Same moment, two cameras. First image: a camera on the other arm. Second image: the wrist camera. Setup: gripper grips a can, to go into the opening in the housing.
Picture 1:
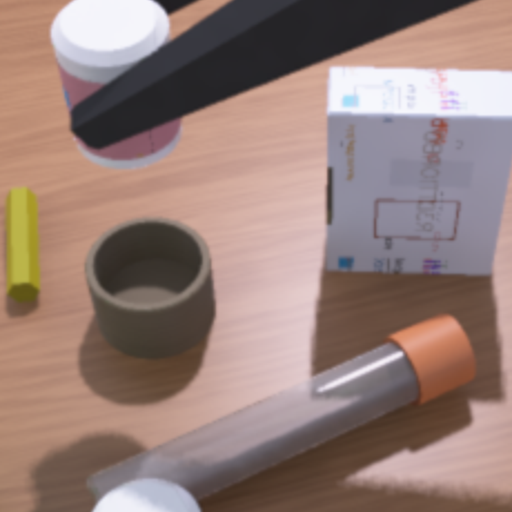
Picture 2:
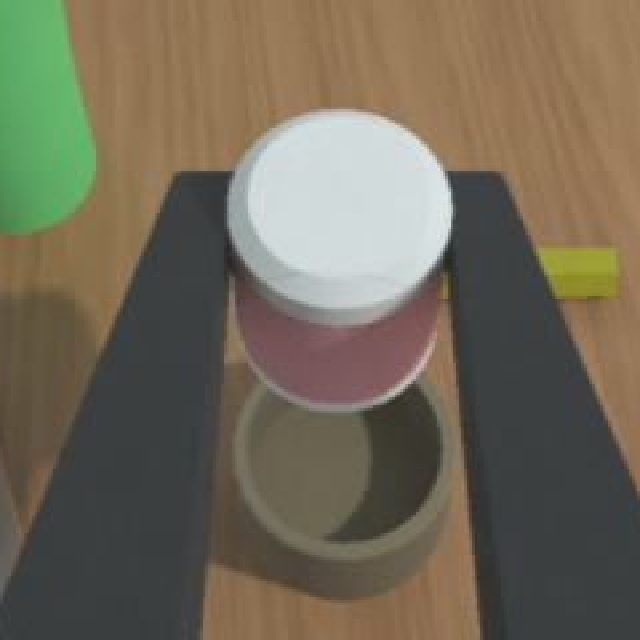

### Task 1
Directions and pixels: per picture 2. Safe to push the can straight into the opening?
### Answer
Yes. It's lined up and straight, so slide it straight in.
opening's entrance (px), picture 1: (147, 261)
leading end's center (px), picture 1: (130, 139)
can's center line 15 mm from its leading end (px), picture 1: (119, 80)
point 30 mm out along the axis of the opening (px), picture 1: (130, 166)
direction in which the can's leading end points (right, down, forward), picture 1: [-0.01, 0.57, 0.82]
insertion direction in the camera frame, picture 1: [-0.01, 0.57, 0.82]
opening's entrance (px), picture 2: (344, 445)
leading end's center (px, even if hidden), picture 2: (336, 325)
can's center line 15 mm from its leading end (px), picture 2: (338, 262)
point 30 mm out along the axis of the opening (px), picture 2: (346, 349)
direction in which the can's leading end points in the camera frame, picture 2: [-0.01, 0.58, 0.81]
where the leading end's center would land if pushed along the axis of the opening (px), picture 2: (335, 451)
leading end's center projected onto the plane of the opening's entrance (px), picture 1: (151, 264)
